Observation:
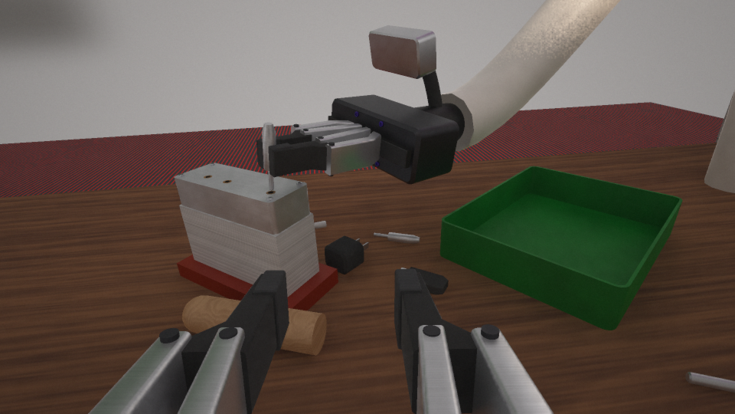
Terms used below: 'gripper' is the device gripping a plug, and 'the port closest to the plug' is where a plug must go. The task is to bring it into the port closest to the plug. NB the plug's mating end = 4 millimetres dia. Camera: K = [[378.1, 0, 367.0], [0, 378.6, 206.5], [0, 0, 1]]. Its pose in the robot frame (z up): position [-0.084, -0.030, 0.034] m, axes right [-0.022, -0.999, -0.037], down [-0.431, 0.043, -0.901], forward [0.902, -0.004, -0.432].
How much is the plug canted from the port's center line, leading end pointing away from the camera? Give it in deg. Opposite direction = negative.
4
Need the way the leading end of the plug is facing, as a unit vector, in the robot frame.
[0.05, 0.11, -0.99]
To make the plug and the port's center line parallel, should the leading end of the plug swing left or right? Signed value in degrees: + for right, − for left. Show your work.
Leading end at (271, 189)
50 mm back along its center line: (268, 128)
If it were straight, that would be at (261, 127)
The difference has a component of 6.6 px right
At about 1.4 px/mm, that's 6.6 / 1.4 = 4.7 mm
Its tail end leans asin(4.7 / 50) = 5° that way, so its leading end points left
So: 5
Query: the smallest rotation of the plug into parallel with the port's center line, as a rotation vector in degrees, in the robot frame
[-6, 3, 0]
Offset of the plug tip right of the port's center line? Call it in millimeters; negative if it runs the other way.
1.0
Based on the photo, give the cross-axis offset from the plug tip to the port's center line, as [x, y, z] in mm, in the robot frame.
[-0.2, 0.9, 0.0]
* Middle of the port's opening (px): (270, 192)
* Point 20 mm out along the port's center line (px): (267, 168)
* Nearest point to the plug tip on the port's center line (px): (270, 189)
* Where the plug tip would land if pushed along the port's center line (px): (272, 192)
